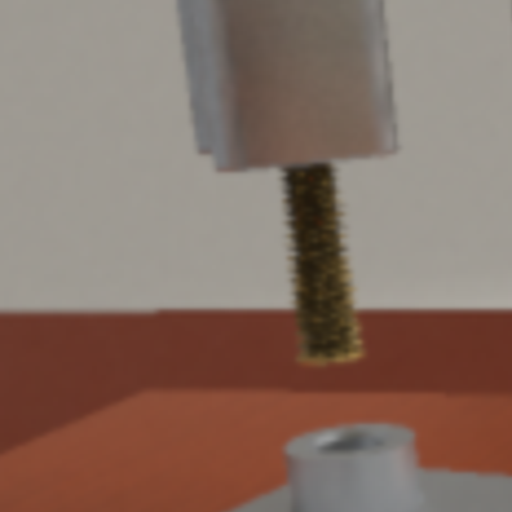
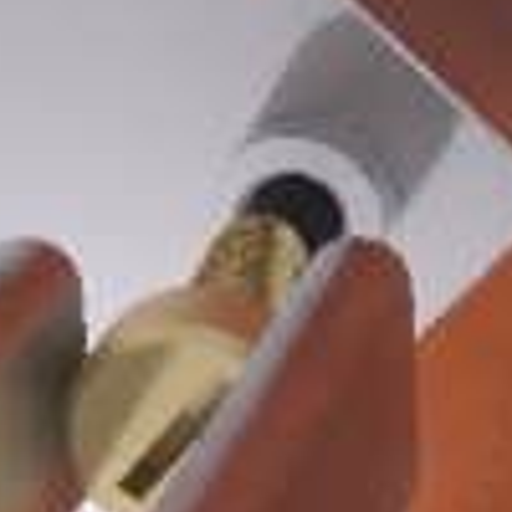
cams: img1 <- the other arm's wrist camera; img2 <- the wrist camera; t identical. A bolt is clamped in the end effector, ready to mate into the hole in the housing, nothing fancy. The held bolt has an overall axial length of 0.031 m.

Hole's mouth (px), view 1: [349, 441]
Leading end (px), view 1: [331, 358]
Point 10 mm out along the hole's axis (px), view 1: [339, 360]
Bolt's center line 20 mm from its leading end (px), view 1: [310, 189]
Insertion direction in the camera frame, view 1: [0.08, 0.96, 0.27]
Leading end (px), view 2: [258, 259]
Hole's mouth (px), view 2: [291, 224]
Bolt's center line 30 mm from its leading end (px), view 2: [180, 432]
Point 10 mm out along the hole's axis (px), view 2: [260, 268]
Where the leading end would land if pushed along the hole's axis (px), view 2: [290, 213]
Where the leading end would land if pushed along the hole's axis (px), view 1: [341, 442]
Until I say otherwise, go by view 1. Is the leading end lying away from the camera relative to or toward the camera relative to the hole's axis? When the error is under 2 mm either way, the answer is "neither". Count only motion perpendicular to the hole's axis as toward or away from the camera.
neither
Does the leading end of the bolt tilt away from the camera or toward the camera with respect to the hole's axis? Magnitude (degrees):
Toward, 5°
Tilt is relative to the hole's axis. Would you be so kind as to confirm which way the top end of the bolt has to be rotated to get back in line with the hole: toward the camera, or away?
Toward
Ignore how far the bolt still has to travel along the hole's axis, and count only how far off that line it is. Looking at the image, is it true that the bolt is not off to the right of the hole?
Yes
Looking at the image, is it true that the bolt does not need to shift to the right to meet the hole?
No
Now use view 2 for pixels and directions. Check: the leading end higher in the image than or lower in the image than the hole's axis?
Higher
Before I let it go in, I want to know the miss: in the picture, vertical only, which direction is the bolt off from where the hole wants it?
Up
